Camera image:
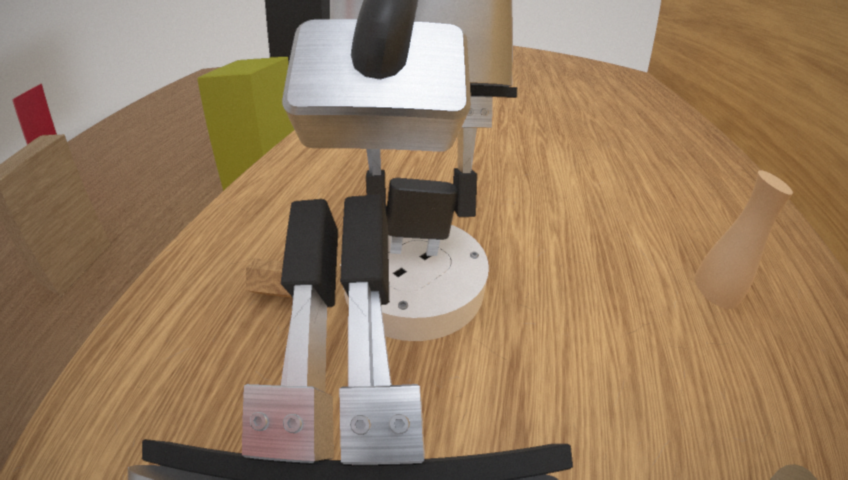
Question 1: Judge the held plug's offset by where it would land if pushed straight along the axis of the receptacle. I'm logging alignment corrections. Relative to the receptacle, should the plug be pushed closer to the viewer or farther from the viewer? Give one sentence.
It should be pushed closer to the viewer.

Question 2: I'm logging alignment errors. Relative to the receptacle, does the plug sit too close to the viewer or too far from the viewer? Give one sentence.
It sits too far from the viewer.

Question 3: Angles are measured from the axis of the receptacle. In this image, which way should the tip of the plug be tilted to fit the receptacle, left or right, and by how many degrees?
Right, 6 degrees

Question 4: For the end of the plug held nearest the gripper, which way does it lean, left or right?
right

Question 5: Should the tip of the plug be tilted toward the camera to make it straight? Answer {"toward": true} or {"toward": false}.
{"toward": false}

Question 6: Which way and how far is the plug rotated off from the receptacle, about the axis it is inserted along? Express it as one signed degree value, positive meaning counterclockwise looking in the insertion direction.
-39°
